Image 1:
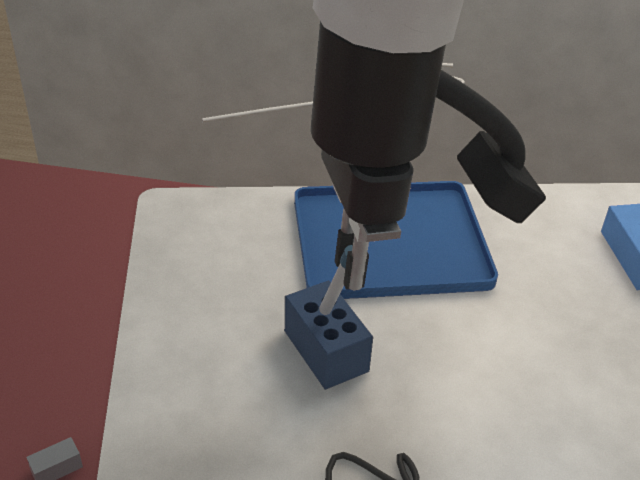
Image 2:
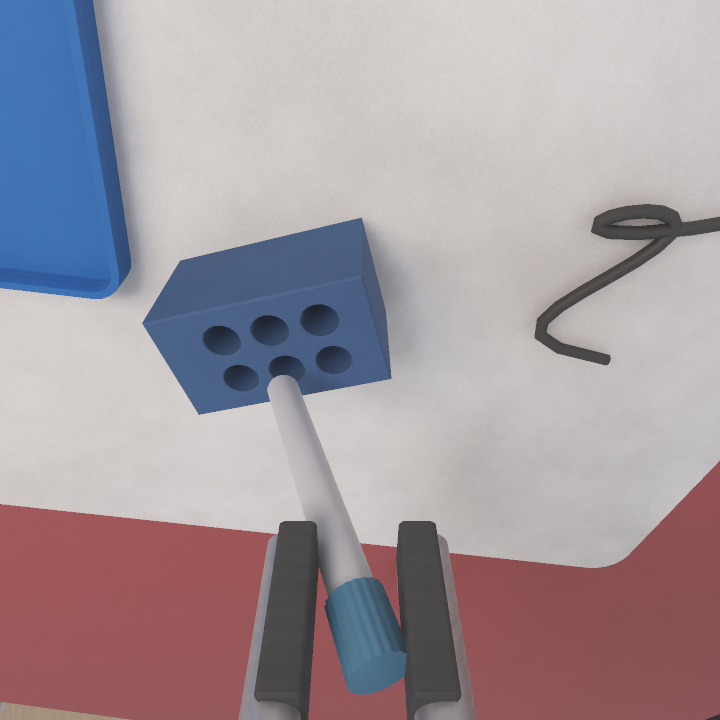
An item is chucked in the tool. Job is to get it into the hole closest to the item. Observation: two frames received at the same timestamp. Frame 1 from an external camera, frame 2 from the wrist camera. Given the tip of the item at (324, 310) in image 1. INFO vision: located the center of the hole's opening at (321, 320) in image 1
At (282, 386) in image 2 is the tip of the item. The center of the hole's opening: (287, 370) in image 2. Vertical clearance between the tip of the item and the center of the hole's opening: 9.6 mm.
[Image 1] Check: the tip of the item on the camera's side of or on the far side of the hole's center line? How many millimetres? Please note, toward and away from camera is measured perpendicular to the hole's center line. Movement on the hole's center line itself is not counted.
Far side, 0.7 mm

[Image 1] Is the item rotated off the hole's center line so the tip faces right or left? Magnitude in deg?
Left, 11.3 degrees

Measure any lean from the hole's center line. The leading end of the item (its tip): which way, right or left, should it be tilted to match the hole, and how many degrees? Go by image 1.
Right, 11.3°

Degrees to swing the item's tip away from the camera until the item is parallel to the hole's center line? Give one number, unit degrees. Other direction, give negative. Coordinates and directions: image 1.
-15.8
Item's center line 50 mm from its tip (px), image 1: (342, 273)
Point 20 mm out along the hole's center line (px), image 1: (322, 299)
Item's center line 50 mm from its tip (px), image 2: (332, 532)
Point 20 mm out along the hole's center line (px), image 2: (278, 420)
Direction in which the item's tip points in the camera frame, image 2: [-0.31, -0.49, 0.82]
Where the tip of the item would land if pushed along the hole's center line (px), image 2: (286, 363)
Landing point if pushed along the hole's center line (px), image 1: (324, 319)
